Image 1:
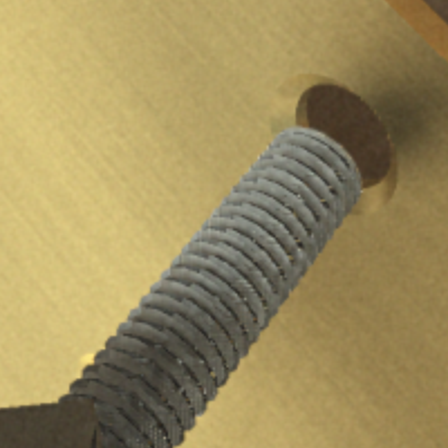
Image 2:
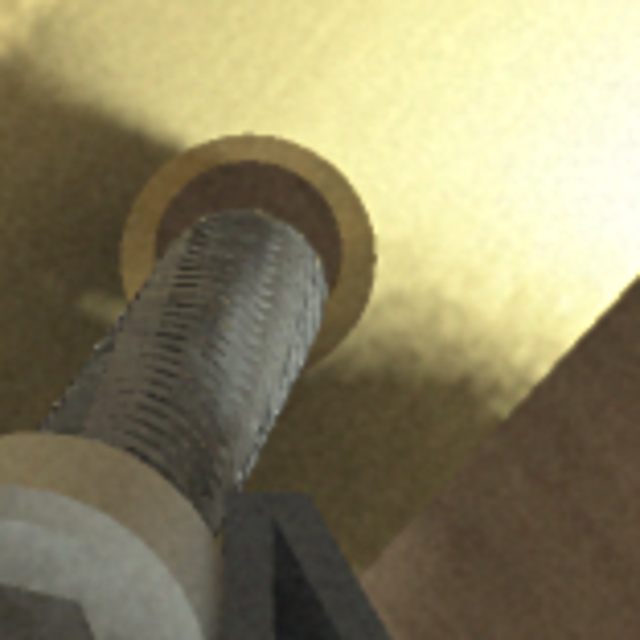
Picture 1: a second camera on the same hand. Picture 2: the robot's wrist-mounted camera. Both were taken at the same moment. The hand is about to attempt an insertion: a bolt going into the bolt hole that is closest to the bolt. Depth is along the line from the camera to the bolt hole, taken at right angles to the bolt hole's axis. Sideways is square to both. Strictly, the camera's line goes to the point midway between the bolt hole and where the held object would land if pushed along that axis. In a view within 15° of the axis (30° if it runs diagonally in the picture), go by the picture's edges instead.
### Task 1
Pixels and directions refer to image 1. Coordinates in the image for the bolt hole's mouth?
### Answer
(331, 144)
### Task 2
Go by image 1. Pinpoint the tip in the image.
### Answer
(319, 164)
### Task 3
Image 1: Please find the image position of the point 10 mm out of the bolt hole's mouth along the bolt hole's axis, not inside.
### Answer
(250, 209)
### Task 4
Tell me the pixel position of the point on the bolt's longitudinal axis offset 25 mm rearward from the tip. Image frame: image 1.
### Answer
(122, 418)
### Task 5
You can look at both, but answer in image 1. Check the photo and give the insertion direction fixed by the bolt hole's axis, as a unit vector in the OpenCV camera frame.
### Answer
[0.65, -0.35, 0.68]
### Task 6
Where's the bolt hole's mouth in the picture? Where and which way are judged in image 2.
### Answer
(248, 260)
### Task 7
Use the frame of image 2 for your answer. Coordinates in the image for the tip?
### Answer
(245, 287)
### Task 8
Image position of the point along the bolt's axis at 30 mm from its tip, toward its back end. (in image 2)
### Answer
(90, 546)
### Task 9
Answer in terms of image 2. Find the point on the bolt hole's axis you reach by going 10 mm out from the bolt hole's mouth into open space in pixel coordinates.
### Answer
(252, 315)
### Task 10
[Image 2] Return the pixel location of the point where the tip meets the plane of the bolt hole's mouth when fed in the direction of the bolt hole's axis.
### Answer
(244, 273)
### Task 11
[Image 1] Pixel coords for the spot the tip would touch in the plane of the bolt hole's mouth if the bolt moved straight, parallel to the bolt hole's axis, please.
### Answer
(338, 149)
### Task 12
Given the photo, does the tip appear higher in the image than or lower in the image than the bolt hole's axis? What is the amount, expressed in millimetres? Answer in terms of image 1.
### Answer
lower, 1 mm
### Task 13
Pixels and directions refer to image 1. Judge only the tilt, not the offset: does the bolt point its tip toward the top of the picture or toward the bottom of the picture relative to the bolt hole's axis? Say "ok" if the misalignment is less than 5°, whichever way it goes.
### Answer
up
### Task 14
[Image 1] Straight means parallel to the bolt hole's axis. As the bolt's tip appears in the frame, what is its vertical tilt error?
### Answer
Tip tilted up
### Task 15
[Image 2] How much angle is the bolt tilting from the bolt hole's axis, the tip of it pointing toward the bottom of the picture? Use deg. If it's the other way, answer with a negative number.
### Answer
-4
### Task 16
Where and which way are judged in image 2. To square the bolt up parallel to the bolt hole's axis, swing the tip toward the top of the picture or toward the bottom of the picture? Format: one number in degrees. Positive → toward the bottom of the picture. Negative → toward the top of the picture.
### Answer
4
